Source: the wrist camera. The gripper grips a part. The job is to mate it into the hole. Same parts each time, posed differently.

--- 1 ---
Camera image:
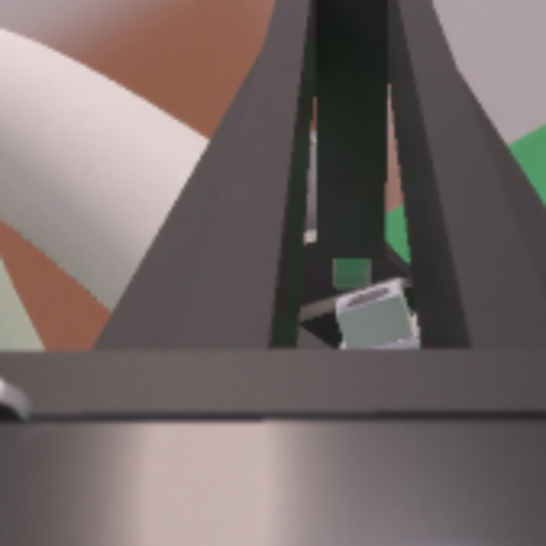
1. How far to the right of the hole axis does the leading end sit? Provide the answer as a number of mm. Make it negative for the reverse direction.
-2
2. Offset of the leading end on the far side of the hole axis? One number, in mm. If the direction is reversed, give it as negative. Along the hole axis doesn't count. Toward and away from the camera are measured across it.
1
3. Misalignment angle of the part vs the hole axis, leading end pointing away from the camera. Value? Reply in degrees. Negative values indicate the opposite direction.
11

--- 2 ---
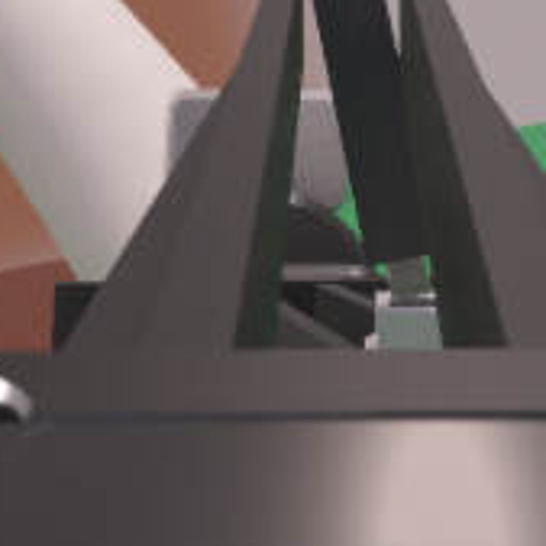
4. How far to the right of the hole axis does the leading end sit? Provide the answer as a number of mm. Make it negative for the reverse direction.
0
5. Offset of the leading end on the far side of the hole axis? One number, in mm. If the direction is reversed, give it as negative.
0
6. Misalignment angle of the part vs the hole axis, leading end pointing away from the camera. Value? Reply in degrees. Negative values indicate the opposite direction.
-12

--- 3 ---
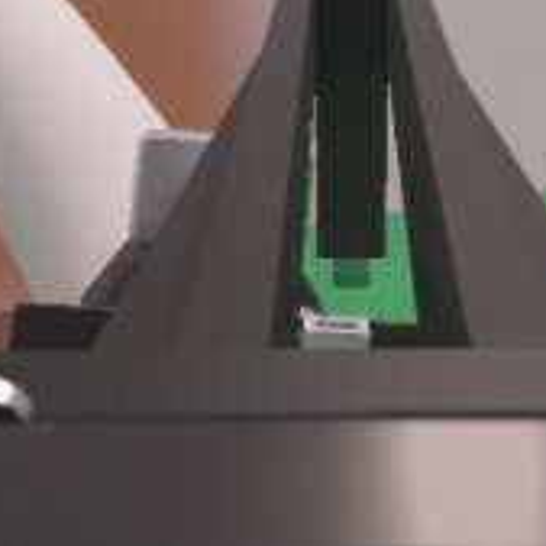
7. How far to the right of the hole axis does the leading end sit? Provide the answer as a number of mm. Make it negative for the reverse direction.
2
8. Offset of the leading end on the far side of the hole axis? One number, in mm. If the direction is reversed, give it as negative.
-2
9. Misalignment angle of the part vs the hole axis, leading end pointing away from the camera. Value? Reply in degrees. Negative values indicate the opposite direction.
10

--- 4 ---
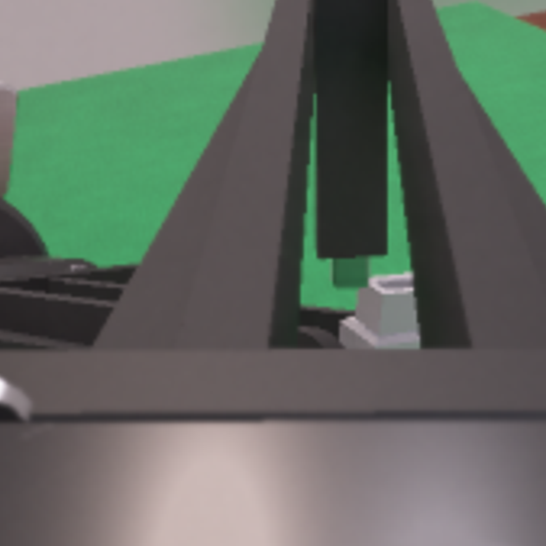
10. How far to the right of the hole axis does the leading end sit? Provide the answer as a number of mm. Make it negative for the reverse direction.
-7
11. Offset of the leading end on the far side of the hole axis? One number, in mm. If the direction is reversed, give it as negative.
-5
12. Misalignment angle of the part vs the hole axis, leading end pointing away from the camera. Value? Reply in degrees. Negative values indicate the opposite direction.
8

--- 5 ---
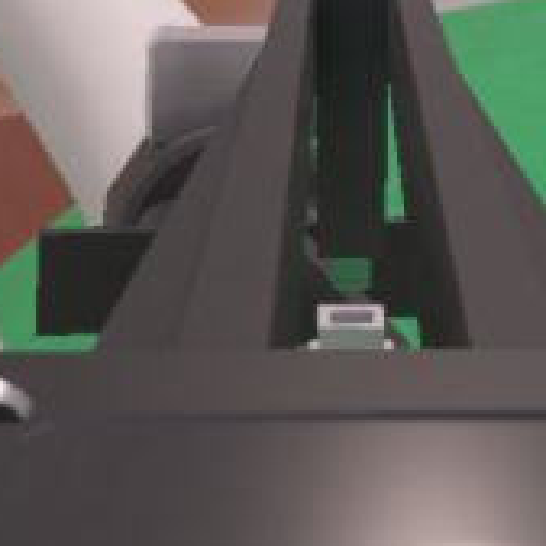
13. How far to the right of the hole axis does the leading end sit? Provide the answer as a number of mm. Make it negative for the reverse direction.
0
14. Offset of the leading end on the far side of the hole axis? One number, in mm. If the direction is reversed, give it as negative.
0
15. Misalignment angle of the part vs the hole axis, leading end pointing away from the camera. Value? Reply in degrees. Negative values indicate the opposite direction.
0

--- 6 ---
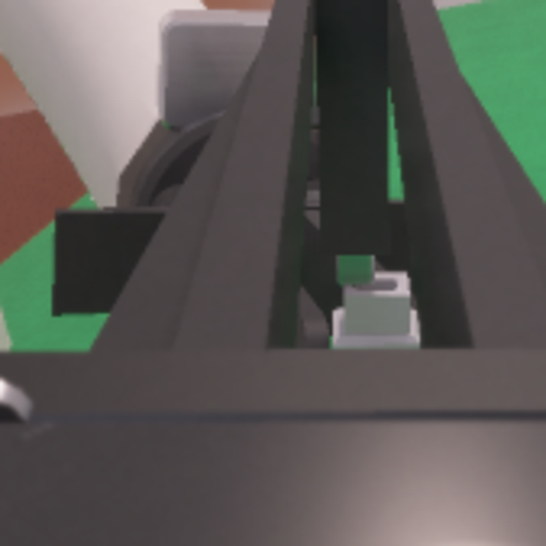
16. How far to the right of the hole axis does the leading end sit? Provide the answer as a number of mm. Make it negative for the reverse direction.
-3
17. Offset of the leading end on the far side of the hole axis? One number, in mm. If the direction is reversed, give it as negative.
0
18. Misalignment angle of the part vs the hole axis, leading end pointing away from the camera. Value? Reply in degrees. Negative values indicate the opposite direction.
2

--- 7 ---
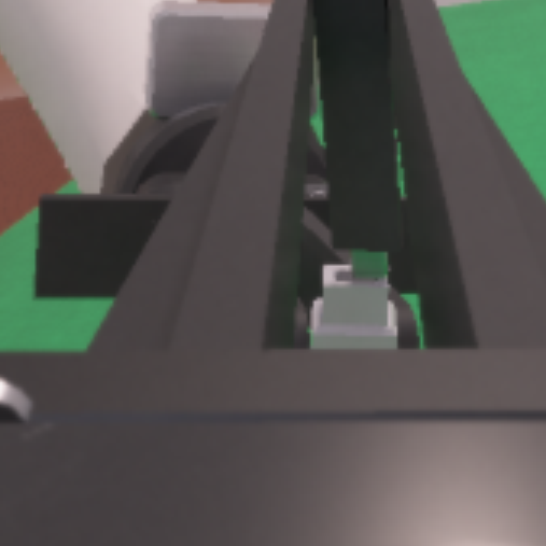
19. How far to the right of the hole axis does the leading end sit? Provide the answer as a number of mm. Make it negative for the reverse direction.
2
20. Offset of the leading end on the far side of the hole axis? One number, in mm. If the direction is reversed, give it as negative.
-1
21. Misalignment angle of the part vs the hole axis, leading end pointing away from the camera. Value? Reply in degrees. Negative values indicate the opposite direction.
5

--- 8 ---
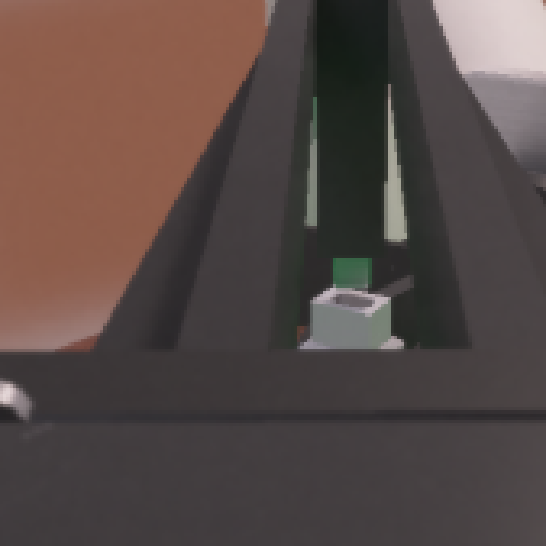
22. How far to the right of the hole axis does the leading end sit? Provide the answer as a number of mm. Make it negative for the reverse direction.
0
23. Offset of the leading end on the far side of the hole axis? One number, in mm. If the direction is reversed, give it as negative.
0
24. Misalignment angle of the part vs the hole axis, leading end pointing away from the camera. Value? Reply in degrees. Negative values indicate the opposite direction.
5
